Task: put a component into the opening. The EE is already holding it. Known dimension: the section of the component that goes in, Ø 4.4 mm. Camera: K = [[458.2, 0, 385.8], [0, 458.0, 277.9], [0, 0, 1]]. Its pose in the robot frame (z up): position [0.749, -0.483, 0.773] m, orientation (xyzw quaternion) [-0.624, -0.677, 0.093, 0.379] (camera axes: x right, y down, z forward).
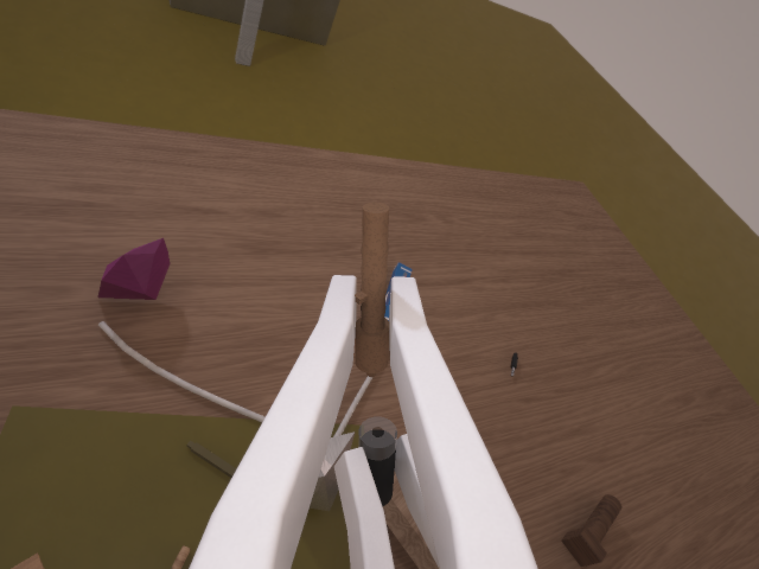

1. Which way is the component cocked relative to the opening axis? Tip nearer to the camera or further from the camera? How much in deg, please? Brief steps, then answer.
If it were straight, the component would be seen about 45° from end-on
It's seen about 45° from end-on
Its tail end leans 45 - 45 = 0°
=> 0 deg
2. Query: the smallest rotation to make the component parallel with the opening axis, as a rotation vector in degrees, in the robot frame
[0, 0, 0]
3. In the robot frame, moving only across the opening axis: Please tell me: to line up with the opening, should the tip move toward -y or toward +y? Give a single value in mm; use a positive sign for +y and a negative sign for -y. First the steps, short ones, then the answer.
Move to the right ≈ 3.4 mm, along [0.08, 0.93, 0.36]
Move further from the camera ≈ -4.4 mm, along [-0.95, 0.19, -0.26]
y: 3.4 × 0.93 + -4.4 × 0.19 = 2.3 mm
=> 2.3
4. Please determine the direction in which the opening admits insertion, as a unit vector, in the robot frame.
[0.31, 0.32, -0.89]
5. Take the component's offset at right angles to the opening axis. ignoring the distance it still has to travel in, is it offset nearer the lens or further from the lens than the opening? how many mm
further from the lens, 4.4 mm
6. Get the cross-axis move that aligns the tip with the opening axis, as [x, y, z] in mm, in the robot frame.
[4.4, 2.3, 2.4]
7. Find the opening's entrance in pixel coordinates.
x=378, y=431
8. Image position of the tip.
x=371, y=374
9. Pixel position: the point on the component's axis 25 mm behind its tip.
x=372, y=322
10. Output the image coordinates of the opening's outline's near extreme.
x=377, y=437
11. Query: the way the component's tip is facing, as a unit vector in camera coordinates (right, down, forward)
[-0.04, 0.84, 0.54]
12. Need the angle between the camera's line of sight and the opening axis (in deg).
39
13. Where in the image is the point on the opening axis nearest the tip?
x=380, y=383
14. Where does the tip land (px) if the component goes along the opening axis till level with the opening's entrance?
x=370, y=422
